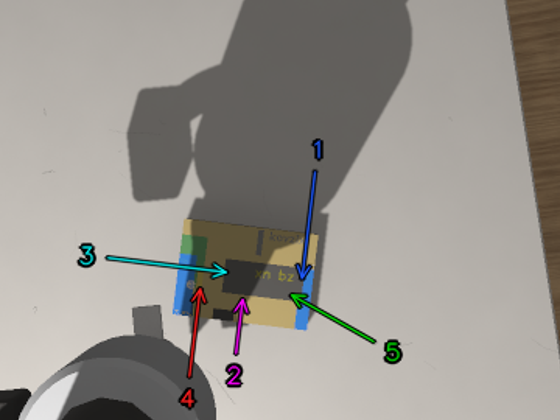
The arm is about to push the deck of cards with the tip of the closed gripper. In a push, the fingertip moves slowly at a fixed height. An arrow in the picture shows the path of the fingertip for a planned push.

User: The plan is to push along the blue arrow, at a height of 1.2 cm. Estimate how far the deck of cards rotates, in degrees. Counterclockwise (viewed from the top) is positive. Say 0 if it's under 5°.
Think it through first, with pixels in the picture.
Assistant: The push goes from (315, 171) to (302, 278).
In the picture, it goes mostly down.
The center of mass is at (245, 273).
The push's line passes right of the center of mass.
Pushing down, right of the center of mass, turns it clockwise.
Answer: -31
